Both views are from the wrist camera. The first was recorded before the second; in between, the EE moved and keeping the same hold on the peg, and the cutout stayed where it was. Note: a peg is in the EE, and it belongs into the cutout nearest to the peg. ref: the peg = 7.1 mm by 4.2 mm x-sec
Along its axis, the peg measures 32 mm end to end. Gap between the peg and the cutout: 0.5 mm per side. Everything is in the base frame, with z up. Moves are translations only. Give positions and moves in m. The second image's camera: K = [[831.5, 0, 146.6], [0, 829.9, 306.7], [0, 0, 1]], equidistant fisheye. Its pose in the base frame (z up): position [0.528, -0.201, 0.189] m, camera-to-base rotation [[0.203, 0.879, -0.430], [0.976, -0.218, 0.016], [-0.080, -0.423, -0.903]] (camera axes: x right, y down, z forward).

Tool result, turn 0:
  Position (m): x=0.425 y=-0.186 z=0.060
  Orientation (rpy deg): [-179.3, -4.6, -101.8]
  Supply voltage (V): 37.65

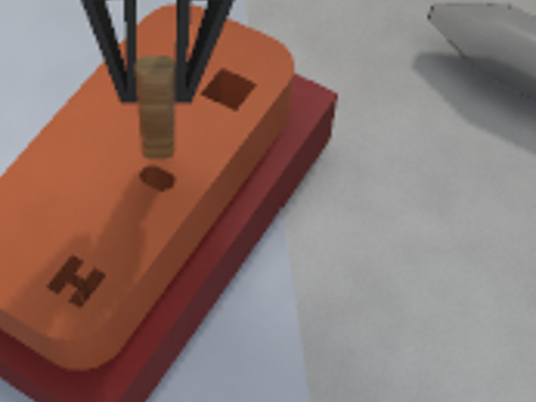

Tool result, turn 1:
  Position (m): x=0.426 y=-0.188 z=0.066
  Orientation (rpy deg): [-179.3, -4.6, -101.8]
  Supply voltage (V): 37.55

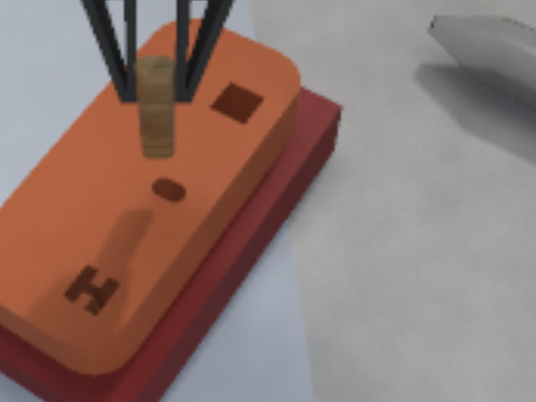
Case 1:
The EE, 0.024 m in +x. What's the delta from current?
x=0.024 y=0.000 z=0.000

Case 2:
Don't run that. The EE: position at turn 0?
x=0.425 y=-0.186 z=0.060

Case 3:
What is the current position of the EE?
x=0.426 y=-0.188 z=0.066

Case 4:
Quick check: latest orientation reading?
[-179.3, -4.6, -101.8]
